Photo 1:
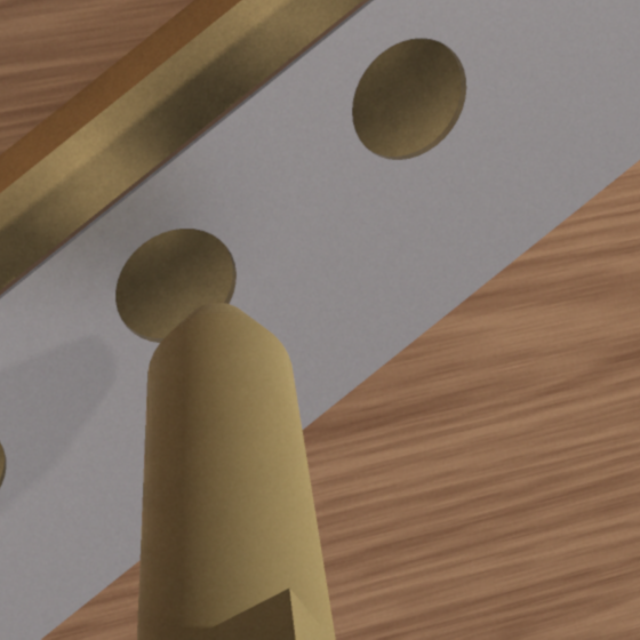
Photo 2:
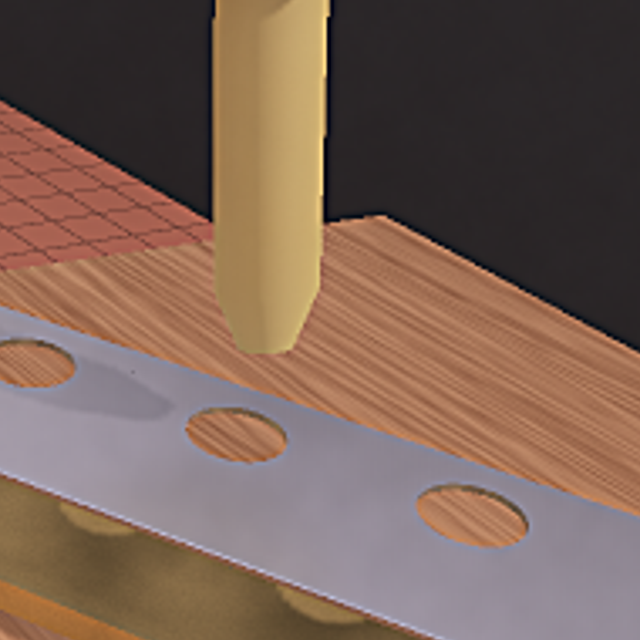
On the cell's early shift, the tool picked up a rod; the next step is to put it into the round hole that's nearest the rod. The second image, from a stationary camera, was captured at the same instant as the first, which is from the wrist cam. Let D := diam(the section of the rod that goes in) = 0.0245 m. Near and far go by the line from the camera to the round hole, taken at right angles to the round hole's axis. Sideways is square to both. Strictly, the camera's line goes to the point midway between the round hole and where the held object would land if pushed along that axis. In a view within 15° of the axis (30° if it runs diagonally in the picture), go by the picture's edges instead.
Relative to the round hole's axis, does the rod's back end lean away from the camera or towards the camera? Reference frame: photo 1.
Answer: towards
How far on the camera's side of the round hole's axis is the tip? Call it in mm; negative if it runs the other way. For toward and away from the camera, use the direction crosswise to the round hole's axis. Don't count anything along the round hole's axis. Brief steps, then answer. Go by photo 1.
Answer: Photo 1: tip at (217, 334), round hole at (176, 286)
Photo 2: tip at (265, 347), round hole at (236, 433)
Let g be the gap along the axis, d the offset away from photo 1's camera, and s the offset to the right in photo 1
s ≈ 0.9 mm
In photo 1 it looks 11.1 mm out along the axis: 0.56 g + 0.83 d = 11.1
In photo 2 it looks 22.1 mm out along the axis: 0.85 g - 0.51 d - 0.16 s = 22.1
Solving: g = 24.3 mm, d = -3.0 mm
Final answer: 3.0
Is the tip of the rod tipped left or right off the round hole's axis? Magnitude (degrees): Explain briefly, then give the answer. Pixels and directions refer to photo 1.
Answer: Tip at (217, 334)
50 mm back along its center line: (228, 513)
If it were straight, that would be at (342, 502)
The difference has a component of 97.7 px left
At about 6.99 px/mm, that's 97.7 / 6.99 = 14.0 mm
Its back end leans asin(14.0 / 50) = 16° that way, so its tip points right
Final answer: right, 16°
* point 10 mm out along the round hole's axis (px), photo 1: (194, 310)
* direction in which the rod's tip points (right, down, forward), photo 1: [0.01, -0.41, 0.91]
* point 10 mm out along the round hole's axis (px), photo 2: (244, 400)
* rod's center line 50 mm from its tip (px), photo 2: (268, 139)
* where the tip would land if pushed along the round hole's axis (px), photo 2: (244, 429)
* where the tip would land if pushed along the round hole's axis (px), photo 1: (172, 274)
